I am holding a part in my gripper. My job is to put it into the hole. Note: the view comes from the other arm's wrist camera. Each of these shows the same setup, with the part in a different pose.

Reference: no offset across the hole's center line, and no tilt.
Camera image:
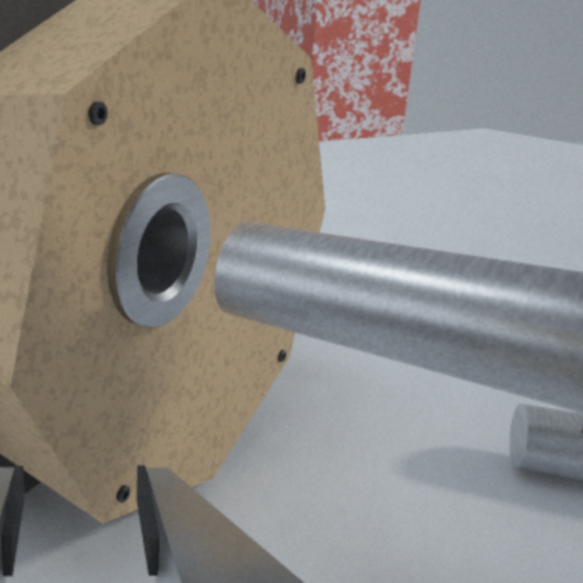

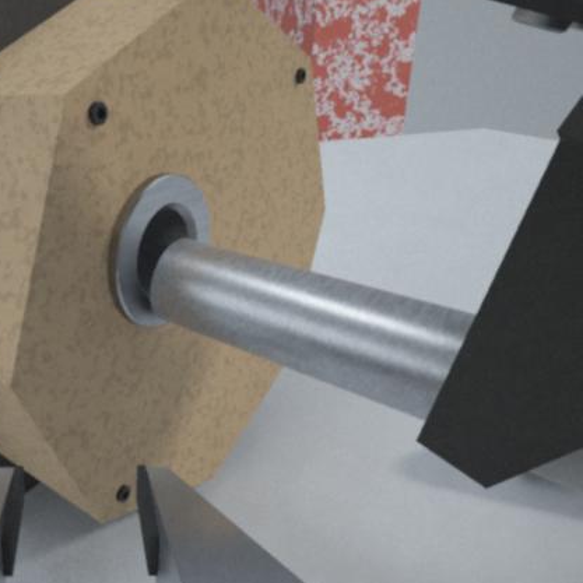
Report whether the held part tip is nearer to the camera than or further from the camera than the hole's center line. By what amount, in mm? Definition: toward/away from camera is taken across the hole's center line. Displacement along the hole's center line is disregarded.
Further, 2 mm
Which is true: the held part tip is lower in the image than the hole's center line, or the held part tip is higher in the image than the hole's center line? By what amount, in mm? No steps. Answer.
Lower, 5 mm
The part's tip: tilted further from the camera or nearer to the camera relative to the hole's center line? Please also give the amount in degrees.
Nearer, 1.7°
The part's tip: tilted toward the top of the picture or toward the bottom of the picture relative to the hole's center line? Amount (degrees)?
Up, 3.4°
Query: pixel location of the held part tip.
(176, 279)
